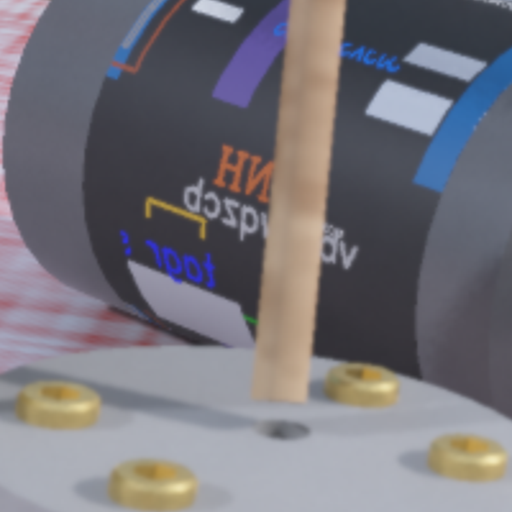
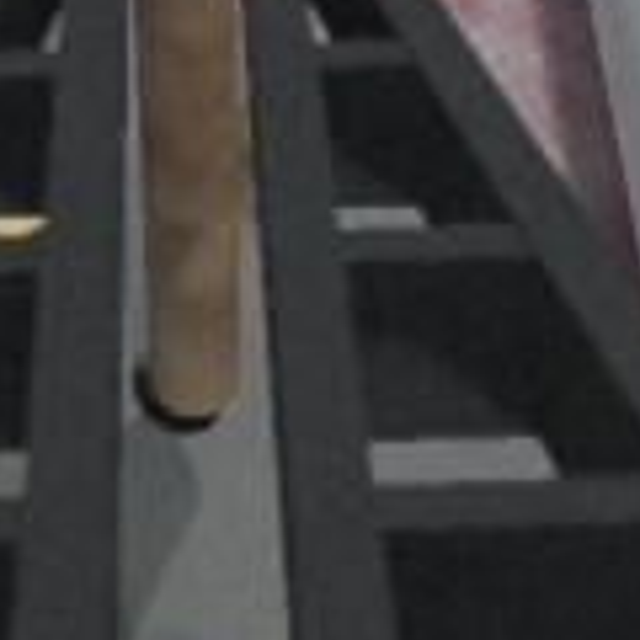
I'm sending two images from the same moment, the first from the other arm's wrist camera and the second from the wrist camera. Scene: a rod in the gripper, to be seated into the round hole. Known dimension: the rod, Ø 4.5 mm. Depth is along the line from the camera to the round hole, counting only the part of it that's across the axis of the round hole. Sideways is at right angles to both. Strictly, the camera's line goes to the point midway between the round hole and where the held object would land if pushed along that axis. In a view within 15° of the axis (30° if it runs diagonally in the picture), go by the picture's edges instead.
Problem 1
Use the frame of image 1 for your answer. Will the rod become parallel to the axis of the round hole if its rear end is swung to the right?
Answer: Yes

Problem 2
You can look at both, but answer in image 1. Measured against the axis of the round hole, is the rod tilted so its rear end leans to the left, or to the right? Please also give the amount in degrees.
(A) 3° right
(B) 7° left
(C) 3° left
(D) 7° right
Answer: C

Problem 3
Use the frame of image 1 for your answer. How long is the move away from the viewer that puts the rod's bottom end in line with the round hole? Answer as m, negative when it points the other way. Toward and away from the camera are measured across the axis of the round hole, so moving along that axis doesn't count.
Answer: 0.000

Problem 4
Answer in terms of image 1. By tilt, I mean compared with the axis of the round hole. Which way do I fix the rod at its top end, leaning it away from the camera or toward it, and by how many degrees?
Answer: Toward the camera, 20°

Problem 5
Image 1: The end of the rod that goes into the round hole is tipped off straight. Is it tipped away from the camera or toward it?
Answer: toward
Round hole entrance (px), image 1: (280, 429)
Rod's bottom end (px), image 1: (278, 401)
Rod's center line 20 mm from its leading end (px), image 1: (302, 157)
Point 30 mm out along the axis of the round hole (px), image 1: (333, 73)
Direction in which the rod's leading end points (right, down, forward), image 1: [-0.06, 0.98, -0.19]
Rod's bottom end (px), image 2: (195, 372)
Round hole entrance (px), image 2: (178, 386)
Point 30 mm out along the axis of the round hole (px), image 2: (401, 37)
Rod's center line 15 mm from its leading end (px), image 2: (190, 194)
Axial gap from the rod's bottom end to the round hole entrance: 0.002 m
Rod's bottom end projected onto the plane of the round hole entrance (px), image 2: (179, 397)
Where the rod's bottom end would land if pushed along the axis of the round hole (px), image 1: (274, 429)
